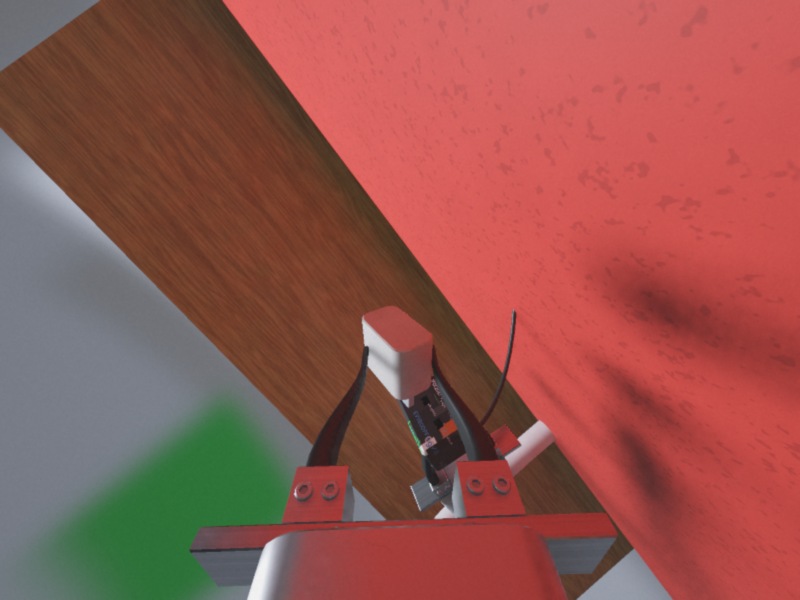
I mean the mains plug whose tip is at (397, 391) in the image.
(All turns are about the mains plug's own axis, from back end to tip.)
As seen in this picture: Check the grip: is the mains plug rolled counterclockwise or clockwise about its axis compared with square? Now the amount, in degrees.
Counterclockwise, 32°
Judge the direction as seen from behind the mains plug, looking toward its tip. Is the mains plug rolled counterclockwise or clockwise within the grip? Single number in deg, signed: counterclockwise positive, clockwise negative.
32
